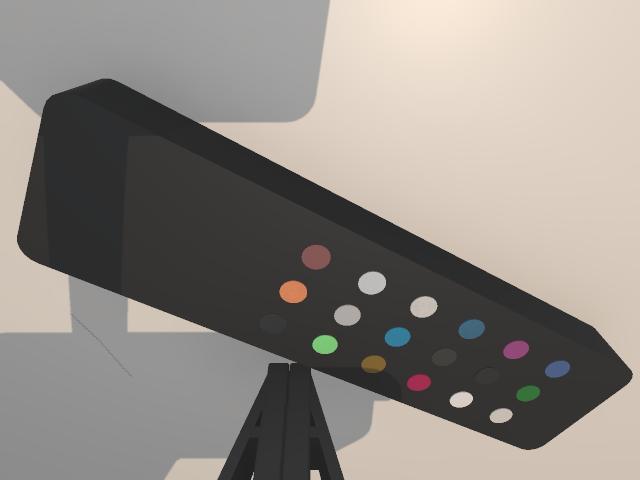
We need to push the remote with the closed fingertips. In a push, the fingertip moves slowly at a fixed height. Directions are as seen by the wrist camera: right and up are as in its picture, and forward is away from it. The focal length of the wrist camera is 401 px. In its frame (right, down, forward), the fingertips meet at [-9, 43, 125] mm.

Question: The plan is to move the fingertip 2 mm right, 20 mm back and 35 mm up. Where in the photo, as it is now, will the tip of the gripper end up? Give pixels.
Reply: [292, 273]

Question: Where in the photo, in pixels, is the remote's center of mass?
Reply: [357, 299]

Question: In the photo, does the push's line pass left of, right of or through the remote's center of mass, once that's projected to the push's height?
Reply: Left of it

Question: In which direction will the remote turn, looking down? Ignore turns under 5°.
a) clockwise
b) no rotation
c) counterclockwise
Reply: a
